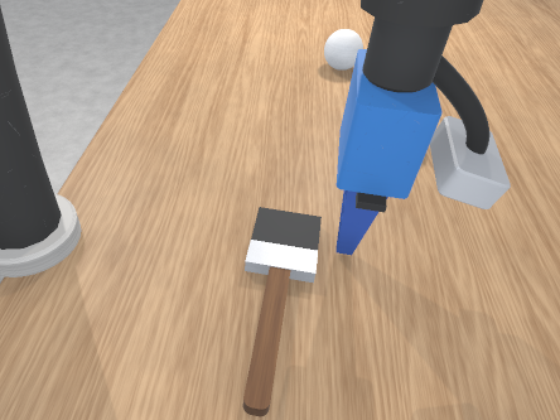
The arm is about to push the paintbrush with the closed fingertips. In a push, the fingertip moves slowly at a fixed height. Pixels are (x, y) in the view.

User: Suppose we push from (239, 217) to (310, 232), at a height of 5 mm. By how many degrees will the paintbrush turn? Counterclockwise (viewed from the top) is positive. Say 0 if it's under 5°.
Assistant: -28
